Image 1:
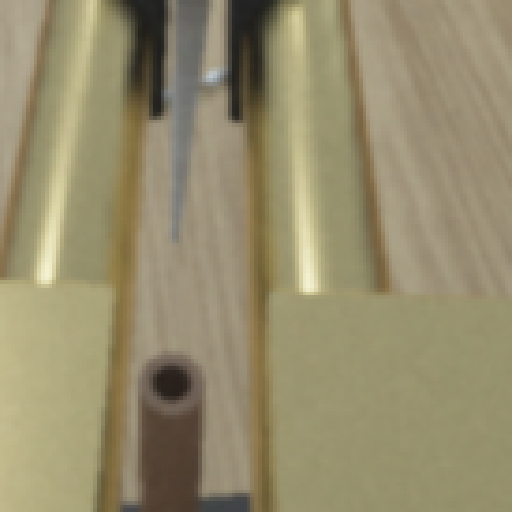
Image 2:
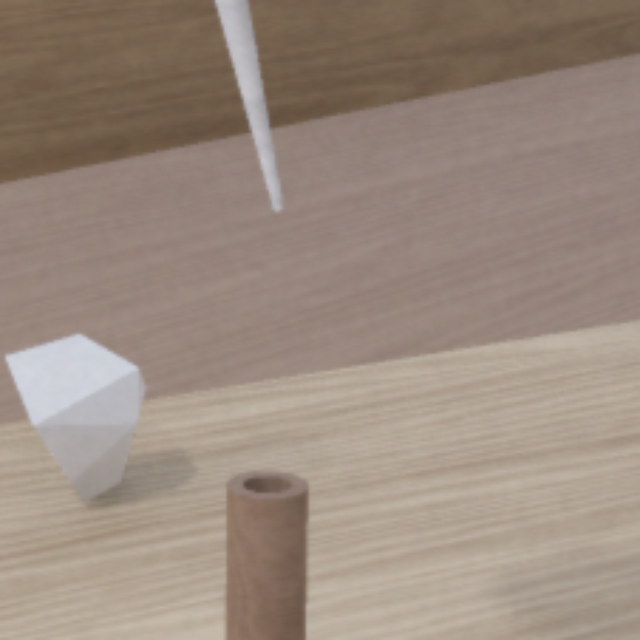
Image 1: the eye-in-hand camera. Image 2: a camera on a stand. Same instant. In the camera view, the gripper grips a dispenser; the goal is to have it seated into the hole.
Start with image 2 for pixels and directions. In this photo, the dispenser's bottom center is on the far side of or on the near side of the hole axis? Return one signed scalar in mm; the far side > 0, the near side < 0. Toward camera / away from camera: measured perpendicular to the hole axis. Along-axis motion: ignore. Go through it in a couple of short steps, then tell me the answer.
Image 2: bottom at [278, 209], hole at [267, 484]
Image 1: bottom at [174, 240], hole at [171, 382]
Let g be the gap along the axis, d the offset away from image 2's camera, and s the offset to the right in image 2
s ≈ 1.2 mm
In image 2 it looks 38.8 mm out along the axis: 0.94 g + 0.34 d = 38.8
In image 1 it looks 0.1 mm across the axis (right is positive): 0.92 d - 0.39 s = 0.1
Solving: g = 41.1 mm, d = 0.6 mm
So: 0.6

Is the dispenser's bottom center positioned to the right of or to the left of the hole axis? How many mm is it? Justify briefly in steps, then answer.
Bottom at [278, 209], hole at [267, 484]
Gap along the axis ≈ 41.0 mm
Pushed straight in, it lands at [275, 483]
Its miss has a component of 8.0 px right
Scale that way ≈ 6.83 px/mm
Offset = 8.0 / 6.83 = 1.2 mm
So: 1.2 mm right

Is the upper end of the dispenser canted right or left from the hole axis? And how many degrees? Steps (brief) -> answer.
Bottom at [278, 209]
20 mm back along its center line: [247, 72]
If it were straight, that would be at [280, 67]
The difference has a component of 32.6 px left
At about 7.25 px/mm, that's 32.6 / 7.25 = 4.5 mm
Its upper end leans asin(4.5 / 20) = 13° that way, so its bottom points right
So: 13° left
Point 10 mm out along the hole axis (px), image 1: [172, 349]
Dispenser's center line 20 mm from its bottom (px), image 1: [182, 134]
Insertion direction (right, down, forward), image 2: [0.00, 0.96, 0.29]
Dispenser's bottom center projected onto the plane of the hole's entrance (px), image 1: [172, 389]

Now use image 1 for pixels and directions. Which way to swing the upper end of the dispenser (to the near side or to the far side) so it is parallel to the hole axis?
Near side

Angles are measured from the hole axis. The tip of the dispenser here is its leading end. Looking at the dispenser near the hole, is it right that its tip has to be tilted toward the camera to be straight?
No

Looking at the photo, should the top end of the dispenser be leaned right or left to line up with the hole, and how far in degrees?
Left, 3°

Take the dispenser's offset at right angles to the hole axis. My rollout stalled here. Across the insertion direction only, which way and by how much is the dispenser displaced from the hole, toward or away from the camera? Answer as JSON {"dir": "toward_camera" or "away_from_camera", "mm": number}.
{"dir": "toward_camera", "mm": 1.3}

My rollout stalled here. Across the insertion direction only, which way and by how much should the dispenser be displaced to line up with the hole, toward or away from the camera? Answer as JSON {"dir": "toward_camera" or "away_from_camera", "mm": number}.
{"dir": "away_from_camera", "mm": 1.3}
